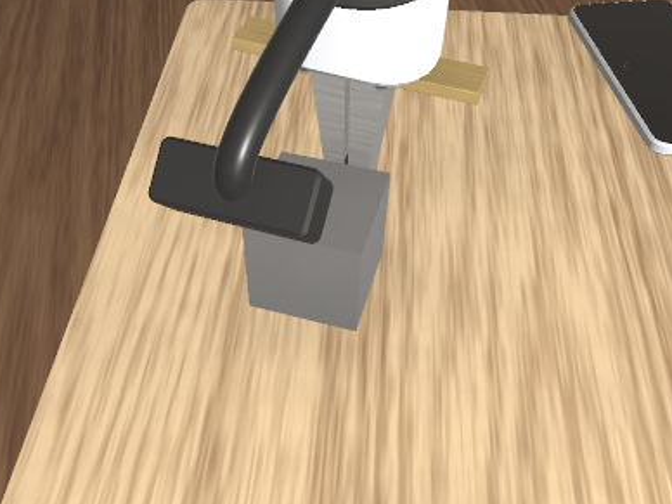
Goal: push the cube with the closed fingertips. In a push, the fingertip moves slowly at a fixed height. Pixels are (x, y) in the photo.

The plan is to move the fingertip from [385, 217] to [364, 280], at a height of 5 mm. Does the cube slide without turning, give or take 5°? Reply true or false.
false
